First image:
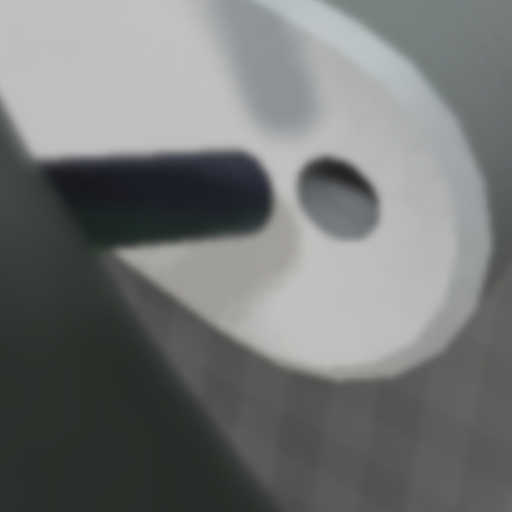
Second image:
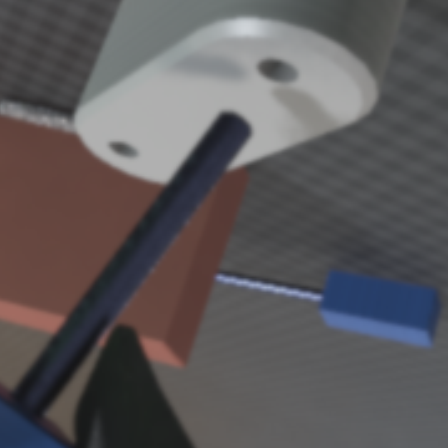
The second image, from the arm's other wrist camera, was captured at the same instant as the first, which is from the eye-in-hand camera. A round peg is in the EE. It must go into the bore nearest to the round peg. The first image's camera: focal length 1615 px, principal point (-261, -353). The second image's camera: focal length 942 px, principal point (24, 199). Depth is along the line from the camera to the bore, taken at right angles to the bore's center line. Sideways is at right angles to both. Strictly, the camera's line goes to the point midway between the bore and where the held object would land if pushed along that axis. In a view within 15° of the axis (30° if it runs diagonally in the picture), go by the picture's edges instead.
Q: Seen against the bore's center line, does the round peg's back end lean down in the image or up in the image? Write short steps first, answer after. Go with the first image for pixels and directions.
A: Leading end at (244, 191)
10 mm back along its center line: (121, 201)
If it were straight, that would be at (151, 269)
The difference has a component of 71.5 px up in the image
At about 22.5 px/mm, that's 71.5 / 22.5 = 3.2 mm
Its back end leans asin(3.2 / 10) = 19° that way, so its leading end points down in the image
Answer: Up
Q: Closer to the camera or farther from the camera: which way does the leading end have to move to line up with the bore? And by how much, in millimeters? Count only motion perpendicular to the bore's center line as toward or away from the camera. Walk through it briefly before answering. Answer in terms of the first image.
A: The first image: leading end at (244, 191), bore at (337, 198)
The second image: leading end at (239, 119), bore at (277, 71)
Let g be the gap along the axis, d the offset away from the first image's camera, and s the offset downward in the first image
s ≈ -3.2 mm
In the first image it looks 3.3 mm out along the axis: 0.55 g + 0.83 d + 0.02 s = 3.3
In the second image it looks 6.3 mm out along the axis: 0.86 g + 0.38 d - 0.35 s = 6.3
Solving: g = 6.0 mm, d = 0.1 mm
Answer: 0.1 mm closer
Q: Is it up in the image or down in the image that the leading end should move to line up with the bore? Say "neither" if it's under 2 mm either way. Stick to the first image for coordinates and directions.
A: Down
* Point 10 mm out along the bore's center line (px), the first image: (256, 274)
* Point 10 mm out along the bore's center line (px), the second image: (251, 148)
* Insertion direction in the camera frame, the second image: [0.37, -0.87, 0.32]
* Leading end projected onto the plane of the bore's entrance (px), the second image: (254, 75)
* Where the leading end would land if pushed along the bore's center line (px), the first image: (292, 151)
